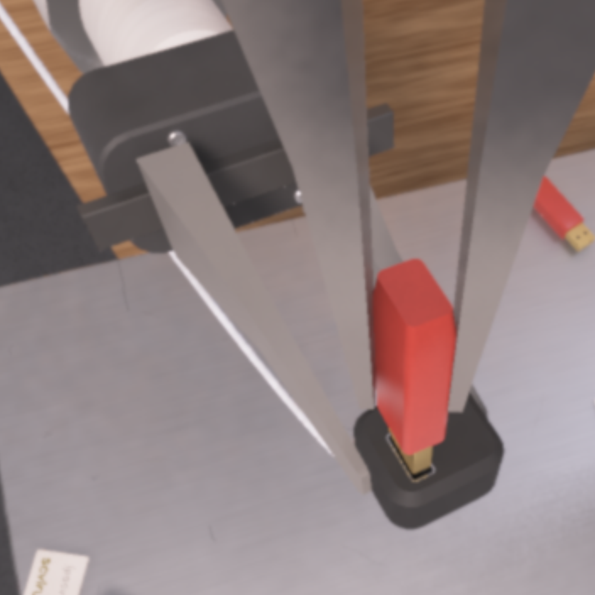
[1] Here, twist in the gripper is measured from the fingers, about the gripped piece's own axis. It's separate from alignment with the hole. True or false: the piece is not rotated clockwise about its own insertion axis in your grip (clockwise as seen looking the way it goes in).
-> True
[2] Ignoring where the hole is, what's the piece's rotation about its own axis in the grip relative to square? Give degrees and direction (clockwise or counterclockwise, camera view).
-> 28.2° counterclockwise
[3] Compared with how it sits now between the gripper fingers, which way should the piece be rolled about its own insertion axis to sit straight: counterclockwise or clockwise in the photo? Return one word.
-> clockwise
